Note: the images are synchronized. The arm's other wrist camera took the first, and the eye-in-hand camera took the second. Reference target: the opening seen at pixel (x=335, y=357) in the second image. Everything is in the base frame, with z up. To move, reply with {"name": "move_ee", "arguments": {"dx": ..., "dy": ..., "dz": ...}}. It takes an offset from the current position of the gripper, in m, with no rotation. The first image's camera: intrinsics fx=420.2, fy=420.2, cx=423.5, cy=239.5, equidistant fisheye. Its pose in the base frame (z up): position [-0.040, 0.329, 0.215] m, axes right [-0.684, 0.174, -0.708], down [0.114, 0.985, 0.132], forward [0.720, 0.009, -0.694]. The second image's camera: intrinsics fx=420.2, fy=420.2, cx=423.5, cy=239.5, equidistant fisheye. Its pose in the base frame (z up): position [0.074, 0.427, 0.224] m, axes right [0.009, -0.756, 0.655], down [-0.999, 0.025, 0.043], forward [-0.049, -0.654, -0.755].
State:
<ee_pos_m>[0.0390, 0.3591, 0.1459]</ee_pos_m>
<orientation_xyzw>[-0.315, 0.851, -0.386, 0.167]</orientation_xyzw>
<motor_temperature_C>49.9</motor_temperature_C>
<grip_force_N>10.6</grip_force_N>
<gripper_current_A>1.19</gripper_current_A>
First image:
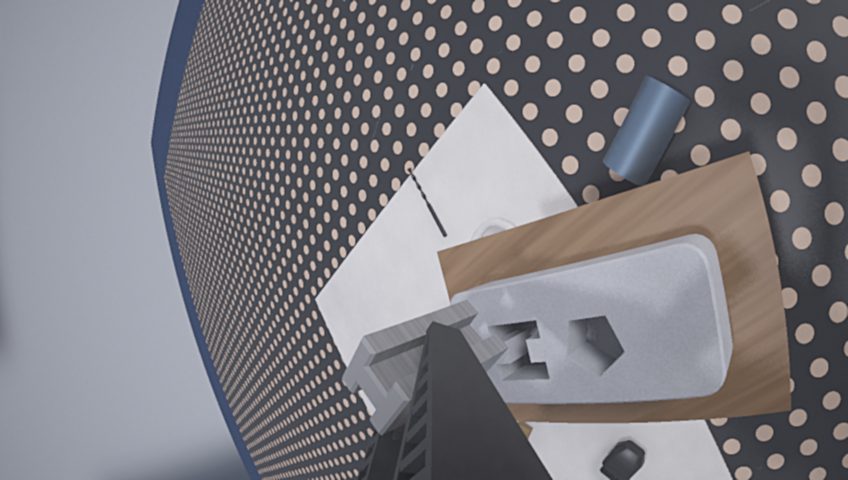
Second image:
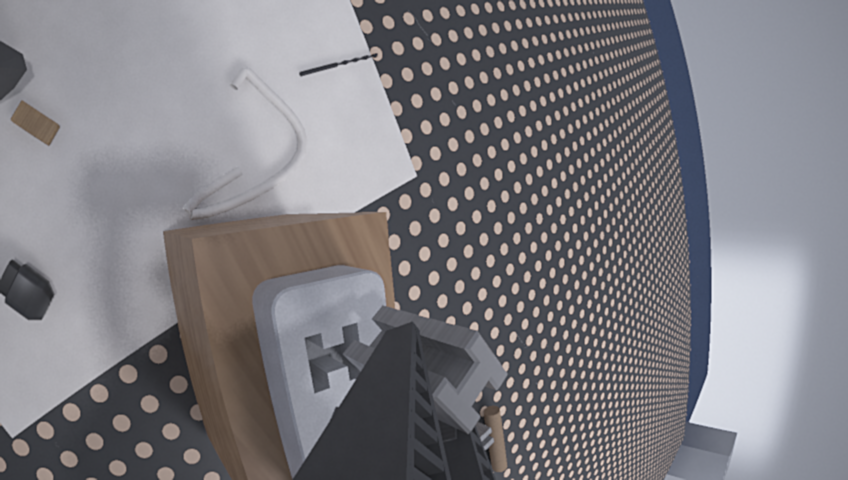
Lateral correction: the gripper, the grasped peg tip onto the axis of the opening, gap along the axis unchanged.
{"name": "move_ee", "arguments": {"dx": -0.0054, "dy": 0.0073, "dz": 0.0000}}
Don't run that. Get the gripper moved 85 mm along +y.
{"name": "move_ee", "arguments": {"dx": 0.0000, "dy": 0.0850, "dz": 0.0000}}
